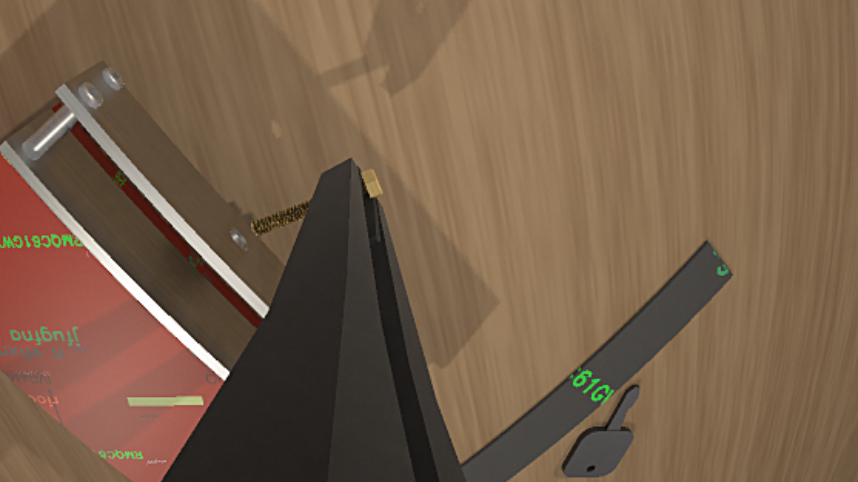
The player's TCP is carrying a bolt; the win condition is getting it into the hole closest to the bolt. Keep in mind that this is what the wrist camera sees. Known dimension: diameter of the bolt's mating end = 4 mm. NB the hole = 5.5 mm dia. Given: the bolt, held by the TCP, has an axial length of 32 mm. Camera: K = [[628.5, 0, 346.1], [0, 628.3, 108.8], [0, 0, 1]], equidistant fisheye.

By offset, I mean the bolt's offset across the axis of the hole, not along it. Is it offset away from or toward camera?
Toward
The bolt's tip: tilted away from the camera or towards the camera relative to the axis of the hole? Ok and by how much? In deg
Towards, 5 degrees
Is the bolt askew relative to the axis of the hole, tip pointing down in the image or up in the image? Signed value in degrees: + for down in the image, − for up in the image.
-16
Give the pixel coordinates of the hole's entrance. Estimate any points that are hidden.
(239, 238)
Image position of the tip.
(254, 229)
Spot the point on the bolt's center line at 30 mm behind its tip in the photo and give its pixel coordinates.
(371, 183)
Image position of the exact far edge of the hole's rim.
(241, 236)
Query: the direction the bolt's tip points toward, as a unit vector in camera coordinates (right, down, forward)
[-0.93, 0.37, 0.01]
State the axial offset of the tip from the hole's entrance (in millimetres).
6.5 mm
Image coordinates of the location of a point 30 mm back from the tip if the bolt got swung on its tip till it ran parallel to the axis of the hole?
(353, 153)
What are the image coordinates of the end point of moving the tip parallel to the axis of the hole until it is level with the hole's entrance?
(233, 244)
